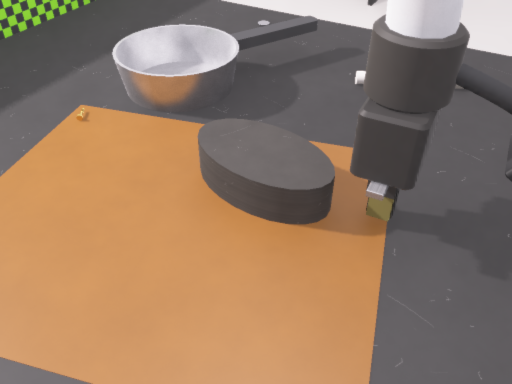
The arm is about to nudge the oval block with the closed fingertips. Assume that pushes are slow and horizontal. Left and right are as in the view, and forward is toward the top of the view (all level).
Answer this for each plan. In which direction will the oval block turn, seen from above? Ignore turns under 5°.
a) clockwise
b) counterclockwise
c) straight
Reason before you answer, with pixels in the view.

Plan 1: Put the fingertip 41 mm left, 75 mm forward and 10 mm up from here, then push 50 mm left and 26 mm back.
Center of mass: (262, 168)
Path: (324, 152) to (273, 167)
The line of the push goes through the center of mass.
That leaves almost no lever to turn it.
Answer: c
